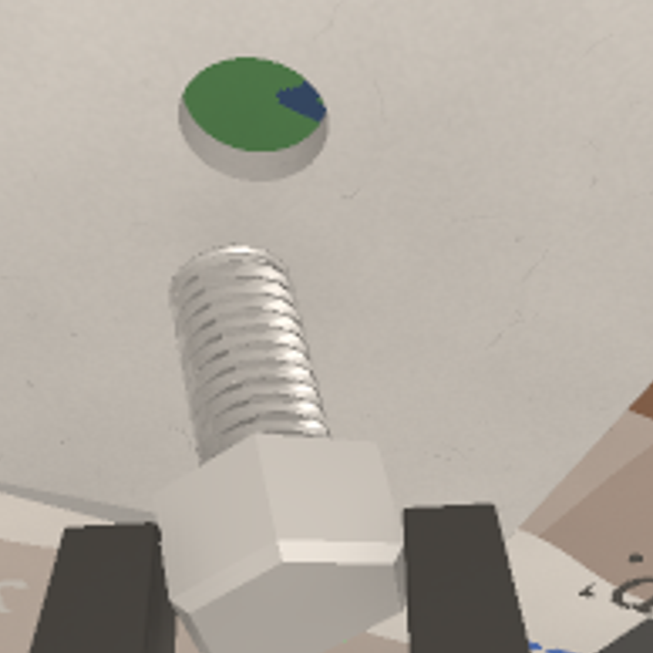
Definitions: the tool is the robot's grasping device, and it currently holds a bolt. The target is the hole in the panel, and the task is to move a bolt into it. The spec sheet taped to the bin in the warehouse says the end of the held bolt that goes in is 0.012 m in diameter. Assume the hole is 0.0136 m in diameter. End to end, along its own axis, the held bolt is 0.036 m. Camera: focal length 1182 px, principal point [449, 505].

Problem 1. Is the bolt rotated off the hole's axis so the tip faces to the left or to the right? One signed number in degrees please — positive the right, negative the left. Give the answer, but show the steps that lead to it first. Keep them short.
Tip at [230, 284]
30 mm back along its center line: [287, 554]
If it were straight, that would be at [214, 548]
The difference has a component of 74.6 px to the right
At about 12.25 px/mm, that's 74.6 / 12.25 = 6.1 mm
Its tail end leans asin(6.1 / 30) = 12° that way, so its tip points to the left
Final answer: -12

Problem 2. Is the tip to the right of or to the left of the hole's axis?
Left

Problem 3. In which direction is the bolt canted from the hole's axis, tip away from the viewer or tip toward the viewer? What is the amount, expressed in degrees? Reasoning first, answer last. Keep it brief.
If it were straight, the bolt would be seen about 45° from end-on
It's seen about 49° from end-on
Its tail end leans 49 - 45 = 4° away from the viewer, so its tip points toward the viewer
Final answer: 4° toward

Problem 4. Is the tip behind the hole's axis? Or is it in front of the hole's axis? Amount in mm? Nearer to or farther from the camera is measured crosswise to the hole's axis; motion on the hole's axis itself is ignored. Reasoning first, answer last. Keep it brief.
Tip at [230, 284], hole at [254, 122]
Gap along the axis ≈ 8.1 mm
Pushed straight in, it lands at [233, 226]
Its miss has a component of 105.2 px away from the viewer
Scale that way ≈ 8.28 px/mm
Offset = 105.2 / 8.28 = 12.7 mm
Final answer: 12.7 mm behind

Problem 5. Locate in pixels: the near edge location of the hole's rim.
[258, 58]
